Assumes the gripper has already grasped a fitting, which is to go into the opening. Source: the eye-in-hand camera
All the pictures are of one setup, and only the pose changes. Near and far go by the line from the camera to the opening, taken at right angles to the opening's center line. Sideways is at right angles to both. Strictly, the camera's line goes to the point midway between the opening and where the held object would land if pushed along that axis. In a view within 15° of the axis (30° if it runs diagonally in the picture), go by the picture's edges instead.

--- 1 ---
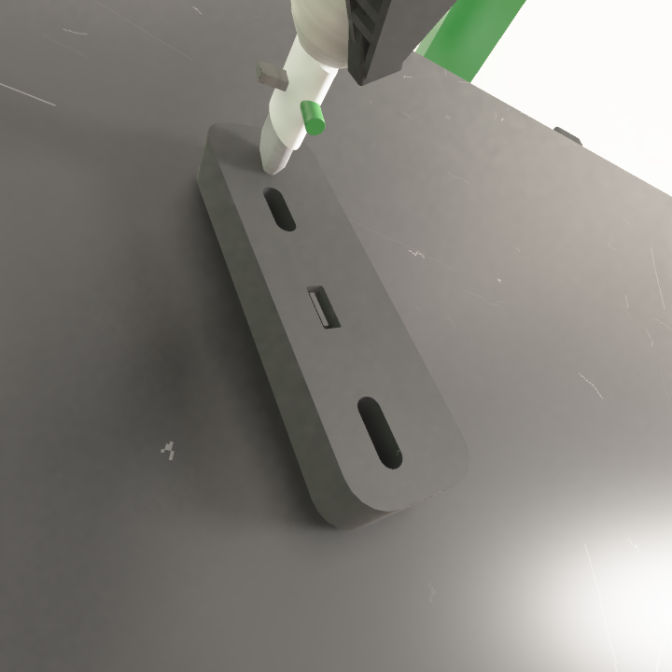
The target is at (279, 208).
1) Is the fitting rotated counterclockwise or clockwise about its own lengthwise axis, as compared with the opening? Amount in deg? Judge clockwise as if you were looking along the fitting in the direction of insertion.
Clockwise, 10°

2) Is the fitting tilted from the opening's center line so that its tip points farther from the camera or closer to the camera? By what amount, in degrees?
Farther, 3°

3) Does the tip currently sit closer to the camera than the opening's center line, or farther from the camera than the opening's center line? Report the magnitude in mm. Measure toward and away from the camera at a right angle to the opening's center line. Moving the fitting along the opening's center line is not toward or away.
Farther, 17.2 mm

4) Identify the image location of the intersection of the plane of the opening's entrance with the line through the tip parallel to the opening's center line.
(267, 162)

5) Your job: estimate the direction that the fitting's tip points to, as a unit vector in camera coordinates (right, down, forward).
[-0.46, 0.48, 0.74]

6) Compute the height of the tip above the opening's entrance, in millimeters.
0.8 mm

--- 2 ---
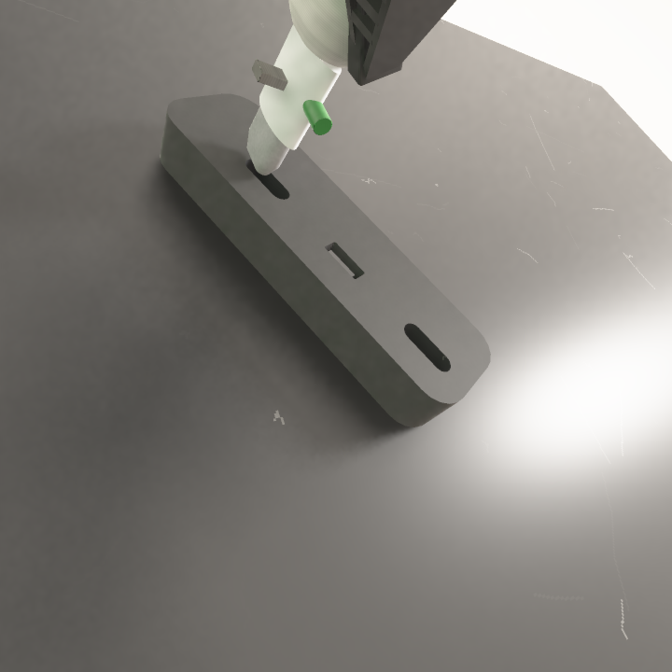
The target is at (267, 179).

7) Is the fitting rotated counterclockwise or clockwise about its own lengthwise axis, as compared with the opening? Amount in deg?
Clockwise, 23°

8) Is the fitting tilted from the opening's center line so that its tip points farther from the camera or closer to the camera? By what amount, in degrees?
Closer, 3°

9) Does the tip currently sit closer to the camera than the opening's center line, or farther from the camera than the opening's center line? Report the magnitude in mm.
Farther, 3.0 mm

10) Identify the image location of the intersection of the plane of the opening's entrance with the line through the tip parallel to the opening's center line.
(255, 166)

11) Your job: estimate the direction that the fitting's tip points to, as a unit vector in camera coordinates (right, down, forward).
[-0.53, 0.51, 0.68]

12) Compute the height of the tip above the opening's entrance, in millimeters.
2.1 mm

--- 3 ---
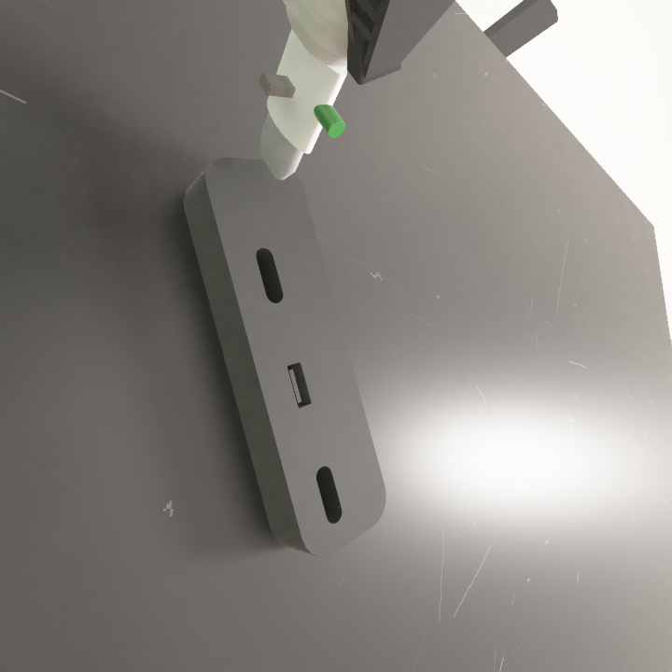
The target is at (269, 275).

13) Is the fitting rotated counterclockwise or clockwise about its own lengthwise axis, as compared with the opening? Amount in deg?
0°

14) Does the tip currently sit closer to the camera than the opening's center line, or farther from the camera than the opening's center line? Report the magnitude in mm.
Farther, 19.3 mm

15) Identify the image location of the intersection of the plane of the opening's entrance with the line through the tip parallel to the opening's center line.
(262, 174)

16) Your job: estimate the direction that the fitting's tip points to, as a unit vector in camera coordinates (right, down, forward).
[-0.42, 0.52, 0.74]

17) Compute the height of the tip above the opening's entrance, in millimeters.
6.0 mm

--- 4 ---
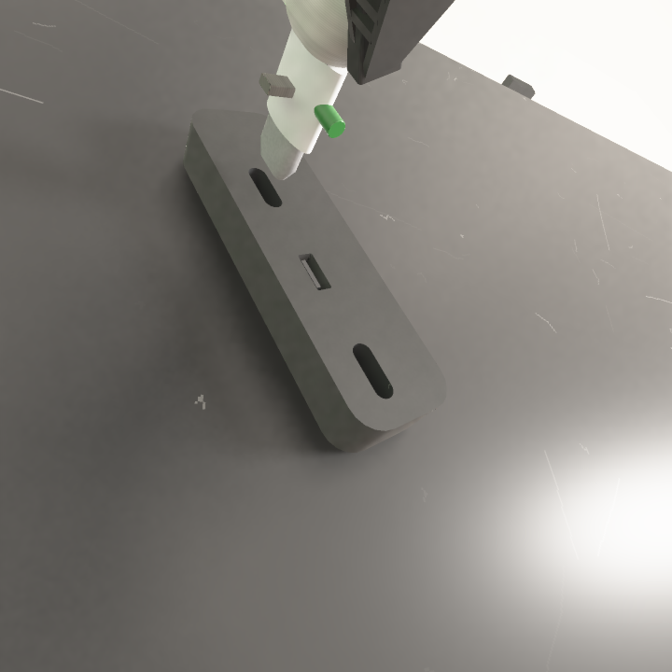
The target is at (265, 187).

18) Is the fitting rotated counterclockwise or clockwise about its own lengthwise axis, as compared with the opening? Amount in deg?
0°

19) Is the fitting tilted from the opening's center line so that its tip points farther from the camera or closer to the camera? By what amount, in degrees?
0°

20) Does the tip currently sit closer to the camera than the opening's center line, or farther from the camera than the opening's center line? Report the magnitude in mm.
0.0 mm

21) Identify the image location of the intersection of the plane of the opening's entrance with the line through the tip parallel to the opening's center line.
(264, 187)

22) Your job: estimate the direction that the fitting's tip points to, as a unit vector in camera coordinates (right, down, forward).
[-0.42, 0.52, 0.74]

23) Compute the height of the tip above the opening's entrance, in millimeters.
7.9 mm

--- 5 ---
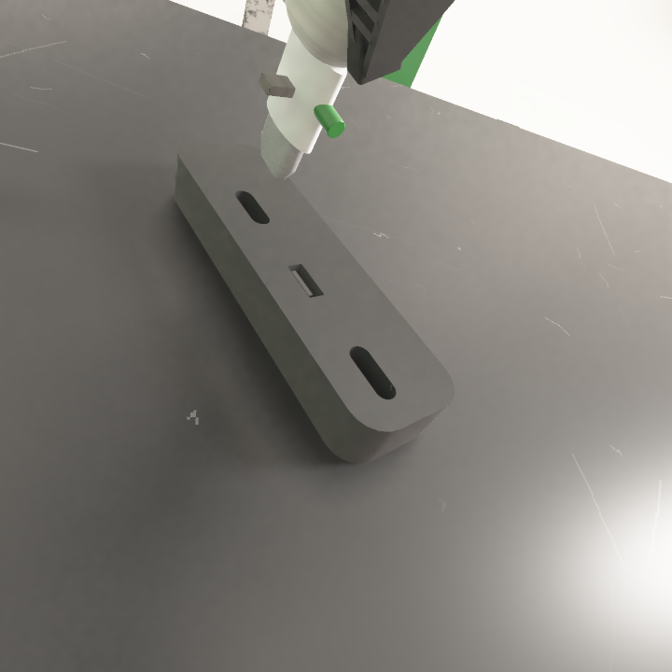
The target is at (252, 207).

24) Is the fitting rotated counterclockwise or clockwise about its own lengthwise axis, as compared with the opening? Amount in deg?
0°

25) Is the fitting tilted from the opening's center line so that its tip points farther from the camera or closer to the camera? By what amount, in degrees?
Farther, 7°

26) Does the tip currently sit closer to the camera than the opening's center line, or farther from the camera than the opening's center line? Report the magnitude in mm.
Farther, 2.3 mm

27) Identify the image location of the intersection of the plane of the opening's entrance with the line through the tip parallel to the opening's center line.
(262, 205)

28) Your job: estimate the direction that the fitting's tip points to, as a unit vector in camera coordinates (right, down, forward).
[-0.42, 0.52, 0.74]

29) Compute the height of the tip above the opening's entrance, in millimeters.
13.7 mm

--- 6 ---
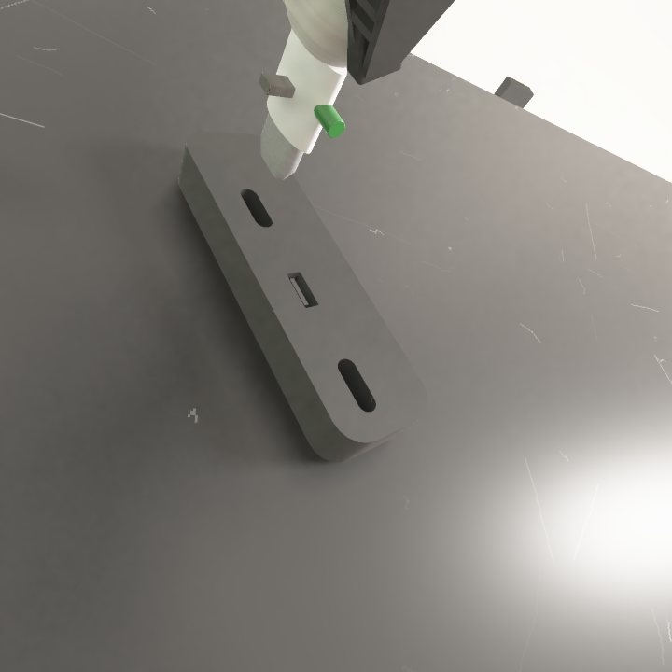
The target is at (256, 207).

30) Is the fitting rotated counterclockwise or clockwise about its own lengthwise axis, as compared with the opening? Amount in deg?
0°

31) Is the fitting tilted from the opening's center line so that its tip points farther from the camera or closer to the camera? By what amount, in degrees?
0°

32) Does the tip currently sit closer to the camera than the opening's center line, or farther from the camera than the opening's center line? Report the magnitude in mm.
0.0 mm

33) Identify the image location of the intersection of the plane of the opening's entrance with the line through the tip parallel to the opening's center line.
(256, 207)

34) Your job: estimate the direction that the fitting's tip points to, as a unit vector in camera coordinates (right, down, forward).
[-0.42, 0.52, 0.74]

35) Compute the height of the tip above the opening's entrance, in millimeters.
16.4 mm
